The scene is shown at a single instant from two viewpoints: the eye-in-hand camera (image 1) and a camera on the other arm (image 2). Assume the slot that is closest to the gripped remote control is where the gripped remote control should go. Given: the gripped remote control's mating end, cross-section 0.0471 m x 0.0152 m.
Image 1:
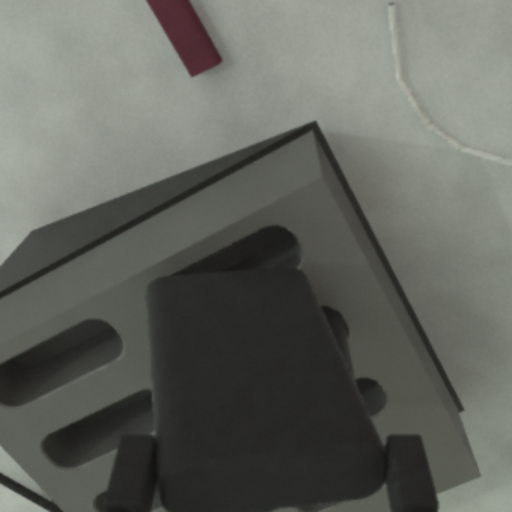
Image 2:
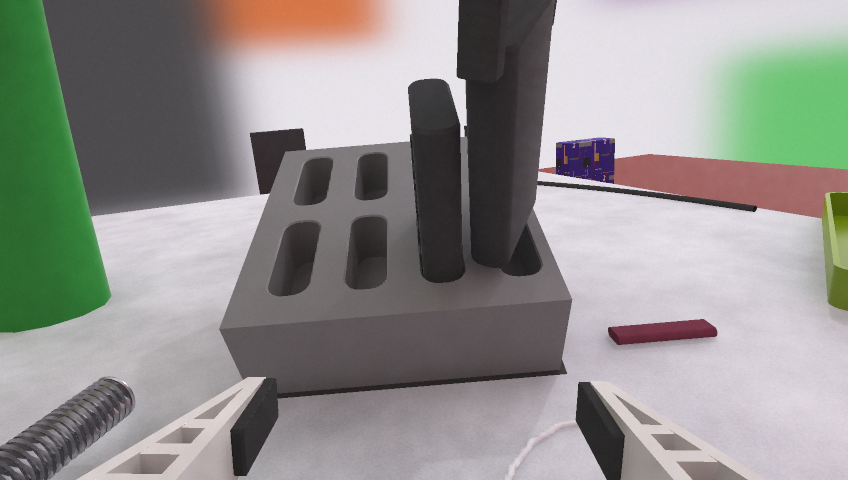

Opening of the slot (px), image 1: [224, 278]
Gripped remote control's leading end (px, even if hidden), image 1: [227, 293]
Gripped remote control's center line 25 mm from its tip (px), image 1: [238, 337]
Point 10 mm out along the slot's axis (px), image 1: [223, 295]
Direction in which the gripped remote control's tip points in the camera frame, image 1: [-0.16, -0.54, 0.83]
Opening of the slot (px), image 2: [510, 236]
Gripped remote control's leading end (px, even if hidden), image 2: [504, 227]
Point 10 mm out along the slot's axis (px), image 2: [511, 216]
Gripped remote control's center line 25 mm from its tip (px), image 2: [506, 178]
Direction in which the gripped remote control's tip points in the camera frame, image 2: [0.10, 0.70, 0.70]
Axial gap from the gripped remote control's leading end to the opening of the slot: 5 mm
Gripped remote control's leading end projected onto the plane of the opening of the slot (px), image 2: [504, 236]
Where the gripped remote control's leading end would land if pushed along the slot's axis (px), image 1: [228, 286]
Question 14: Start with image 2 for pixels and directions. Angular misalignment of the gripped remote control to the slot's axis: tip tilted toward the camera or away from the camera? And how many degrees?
8° away
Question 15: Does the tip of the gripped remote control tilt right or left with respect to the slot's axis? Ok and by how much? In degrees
1° right
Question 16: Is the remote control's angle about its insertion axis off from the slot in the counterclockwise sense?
No.
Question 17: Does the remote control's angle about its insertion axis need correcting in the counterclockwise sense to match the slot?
Yes.
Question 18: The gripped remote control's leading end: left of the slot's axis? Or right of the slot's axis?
Left
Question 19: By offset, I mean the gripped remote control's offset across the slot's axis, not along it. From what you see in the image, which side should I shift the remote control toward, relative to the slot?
The right
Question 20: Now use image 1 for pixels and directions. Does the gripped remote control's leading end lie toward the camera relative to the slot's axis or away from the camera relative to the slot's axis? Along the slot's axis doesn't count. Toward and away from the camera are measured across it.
Away
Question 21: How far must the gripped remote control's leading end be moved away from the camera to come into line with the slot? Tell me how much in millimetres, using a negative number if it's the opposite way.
-2
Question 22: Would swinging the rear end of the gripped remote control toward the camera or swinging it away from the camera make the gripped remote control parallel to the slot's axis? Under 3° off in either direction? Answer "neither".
neither
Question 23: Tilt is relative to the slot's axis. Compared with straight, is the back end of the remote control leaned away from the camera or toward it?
Toward the camera
